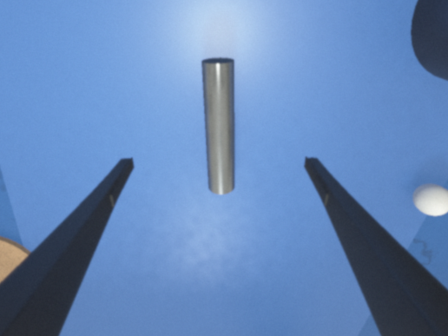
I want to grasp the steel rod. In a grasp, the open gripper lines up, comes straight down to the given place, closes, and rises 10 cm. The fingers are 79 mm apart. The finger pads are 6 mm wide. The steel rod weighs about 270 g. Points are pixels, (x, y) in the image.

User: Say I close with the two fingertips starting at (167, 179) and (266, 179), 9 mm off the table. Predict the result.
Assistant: It's held firmly, and lifts cleanly.
